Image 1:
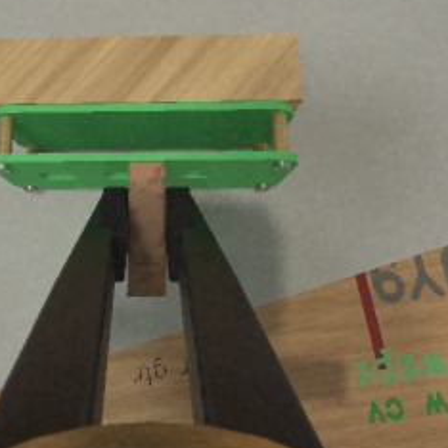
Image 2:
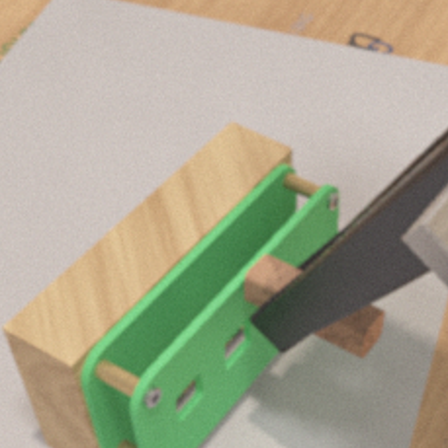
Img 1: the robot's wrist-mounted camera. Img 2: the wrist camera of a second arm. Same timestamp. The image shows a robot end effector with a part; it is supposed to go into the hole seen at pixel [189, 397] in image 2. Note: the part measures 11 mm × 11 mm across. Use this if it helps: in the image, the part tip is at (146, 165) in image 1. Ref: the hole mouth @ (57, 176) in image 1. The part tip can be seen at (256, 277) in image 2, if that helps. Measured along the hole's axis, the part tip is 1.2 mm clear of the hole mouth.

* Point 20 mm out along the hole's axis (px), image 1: (54, 236)
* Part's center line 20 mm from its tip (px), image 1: (146, 233)
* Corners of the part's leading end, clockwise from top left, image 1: (128, 161), (165, 161), (164, 169), (129, 169)
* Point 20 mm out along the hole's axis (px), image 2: (250, 430)
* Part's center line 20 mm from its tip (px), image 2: (318, 307)
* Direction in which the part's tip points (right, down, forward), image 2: [-0.86, -0.44, 0.27]
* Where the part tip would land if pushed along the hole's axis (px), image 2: (252, 275)
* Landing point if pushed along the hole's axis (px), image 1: (146, 161)

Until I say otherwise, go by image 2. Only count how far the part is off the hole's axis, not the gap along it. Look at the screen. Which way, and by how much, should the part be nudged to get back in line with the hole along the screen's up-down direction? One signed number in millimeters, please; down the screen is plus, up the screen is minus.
+37.5 mm

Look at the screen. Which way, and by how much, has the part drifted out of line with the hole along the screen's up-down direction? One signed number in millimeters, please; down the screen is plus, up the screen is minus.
-37.5 mm
